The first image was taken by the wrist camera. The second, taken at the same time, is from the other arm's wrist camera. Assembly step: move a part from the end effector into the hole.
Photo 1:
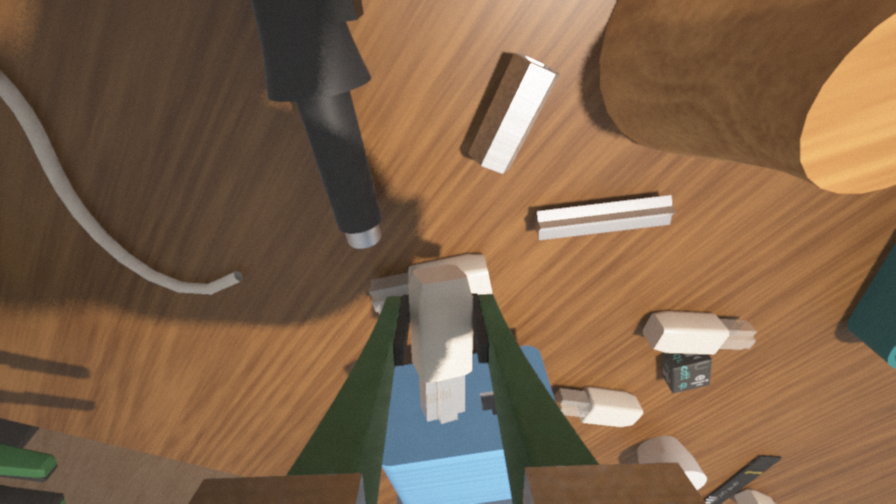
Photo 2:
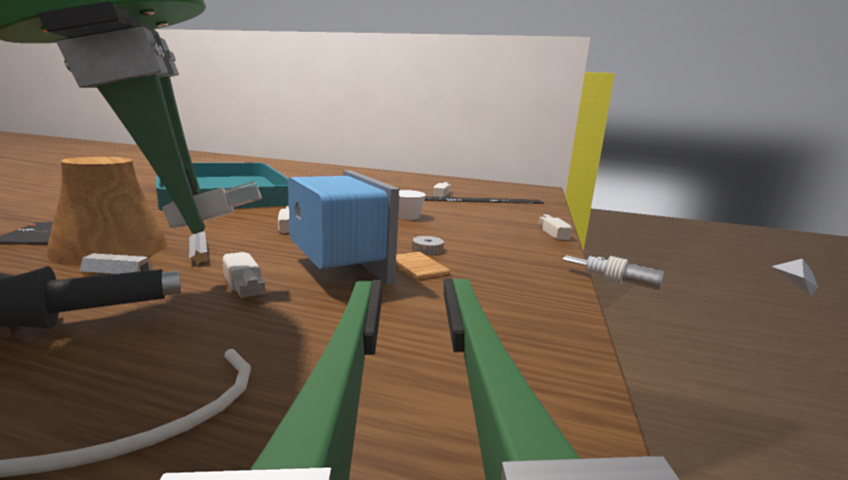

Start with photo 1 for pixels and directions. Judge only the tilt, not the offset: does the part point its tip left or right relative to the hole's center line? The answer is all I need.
left
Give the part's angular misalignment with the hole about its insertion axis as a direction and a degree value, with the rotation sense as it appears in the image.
anticlockwise 19 deg
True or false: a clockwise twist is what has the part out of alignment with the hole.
False
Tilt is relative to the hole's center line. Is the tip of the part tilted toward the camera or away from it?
toward
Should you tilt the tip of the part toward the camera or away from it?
away
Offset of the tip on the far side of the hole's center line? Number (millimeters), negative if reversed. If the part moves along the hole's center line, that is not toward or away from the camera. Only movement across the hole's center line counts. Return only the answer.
-14.3
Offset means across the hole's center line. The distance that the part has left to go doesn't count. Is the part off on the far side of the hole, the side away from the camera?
No
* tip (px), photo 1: [442, 409]
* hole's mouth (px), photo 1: [497, 399]
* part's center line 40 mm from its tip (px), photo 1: [439, 285]
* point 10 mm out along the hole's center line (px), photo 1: [494, 382]
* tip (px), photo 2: [258, 191]
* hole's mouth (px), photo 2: [297, 211]
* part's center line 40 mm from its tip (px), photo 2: [176, 215]
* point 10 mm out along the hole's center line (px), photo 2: [280, 212]
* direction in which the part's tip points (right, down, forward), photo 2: [0.91, -0.32, 0.27]
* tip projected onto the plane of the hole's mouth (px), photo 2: [305, 189]
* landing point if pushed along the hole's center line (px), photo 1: [456, 450]
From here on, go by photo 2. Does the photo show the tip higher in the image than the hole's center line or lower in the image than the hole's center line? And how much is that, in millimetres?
higher, 12.2 mm
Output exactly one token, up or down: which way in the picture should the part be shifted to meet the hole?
down
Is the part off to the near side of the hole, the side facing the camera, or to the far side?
near
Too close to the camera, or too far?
Too close.
